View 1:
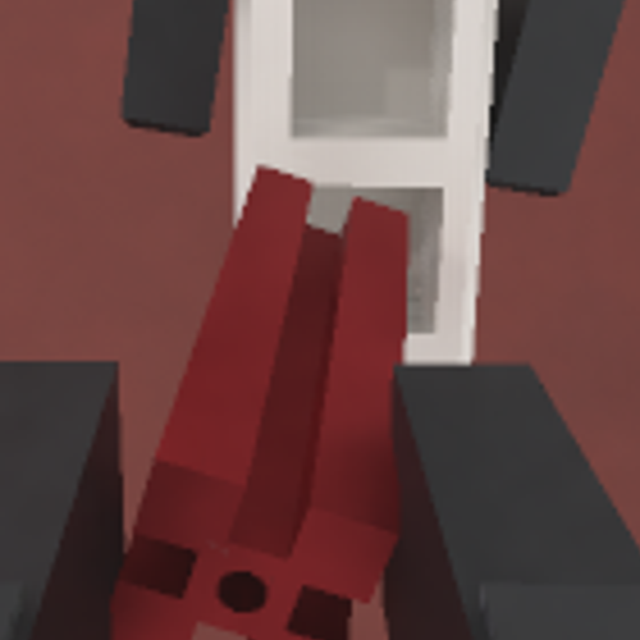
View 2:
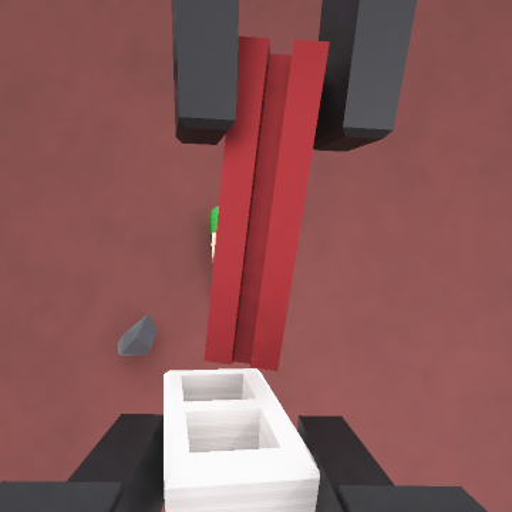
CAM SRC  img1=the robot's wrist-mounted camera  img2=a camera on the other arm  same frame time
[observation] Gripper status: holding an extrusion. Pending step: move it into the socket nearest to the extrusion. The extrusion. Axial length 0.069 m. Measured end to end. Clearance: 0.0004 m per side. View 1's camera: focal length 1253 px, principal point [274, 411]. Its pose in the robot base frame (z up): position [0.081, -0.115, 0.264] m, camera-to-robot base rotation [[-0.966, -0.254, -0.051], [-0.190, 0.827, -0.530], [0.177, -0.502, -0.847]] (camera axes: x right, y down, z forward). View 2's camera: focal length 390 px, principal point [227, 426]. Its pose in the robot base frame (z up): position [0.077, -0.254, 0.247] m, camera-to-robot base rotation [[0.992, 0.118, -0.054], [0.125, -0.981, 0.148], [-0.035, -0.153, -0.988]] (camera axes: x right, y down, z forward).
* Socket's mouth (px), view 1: [364, 261]
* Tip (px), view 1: [310, 258]
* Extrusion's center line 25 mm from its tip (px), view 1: [292, 345]
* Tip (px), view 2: [244, 360]
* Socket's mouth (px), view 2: [216, 386]
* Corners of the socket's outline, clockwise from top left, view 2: [180, 375], [243, 373], [256, 398], [183, 401]
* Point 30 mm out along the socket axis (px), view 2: [217, 283]
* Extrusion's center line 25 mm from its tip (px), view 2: [255, 268]
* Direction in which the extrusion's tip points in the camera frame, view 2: [-0.11, 0.94, 0.33]
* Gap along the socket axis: 9.0 mm
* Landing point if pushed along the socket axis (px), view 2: [242, 388]
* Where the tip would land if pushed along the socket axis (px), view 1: [307, 241]
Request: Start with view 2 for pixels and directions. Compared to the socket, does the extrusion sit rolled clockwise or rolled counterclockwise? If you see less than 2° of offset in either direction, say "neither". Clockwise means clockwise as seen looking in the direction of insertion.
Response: Clockwise
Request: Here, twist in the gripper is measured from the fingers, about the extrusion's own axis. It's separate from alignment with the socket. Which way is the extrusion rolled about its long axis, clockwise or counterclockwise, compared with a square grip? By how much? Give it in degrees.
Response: 16° clockwise
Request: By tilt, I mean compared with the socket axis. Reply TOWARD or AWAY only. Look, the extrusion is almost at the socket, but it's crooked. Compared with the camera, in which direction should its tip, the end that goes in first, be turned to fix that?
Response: AWAY
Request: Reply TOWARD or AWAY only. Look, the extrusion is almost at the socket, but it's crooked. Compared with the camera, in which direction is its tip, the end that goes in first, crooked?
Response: TOWARD
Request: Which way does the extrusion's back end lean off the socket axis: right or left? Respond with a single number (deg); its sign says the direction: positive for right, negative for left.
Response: 5
